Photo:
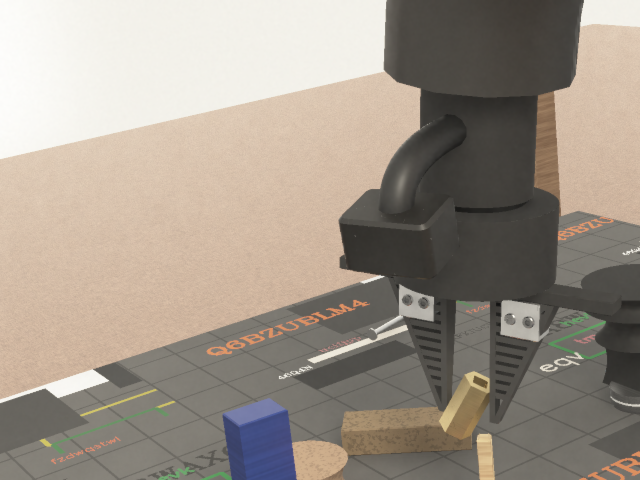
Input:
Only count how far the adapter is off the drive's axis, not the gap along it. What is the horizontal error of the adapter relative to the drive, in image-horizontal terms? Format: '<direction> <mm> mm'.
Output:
left 12.9 mm
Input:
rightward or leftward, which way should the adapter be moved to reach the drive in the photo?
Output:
rightward
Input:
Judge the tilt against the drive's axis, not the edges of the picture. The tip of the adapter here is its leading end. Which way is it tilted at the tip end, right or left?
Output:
left
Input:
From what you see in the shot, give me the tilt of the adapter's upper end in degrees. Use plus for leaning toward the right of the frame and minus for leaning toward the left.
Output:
29.1°
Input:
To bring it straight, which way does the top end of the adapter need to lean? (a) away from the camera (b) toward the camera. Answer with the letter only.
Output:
a
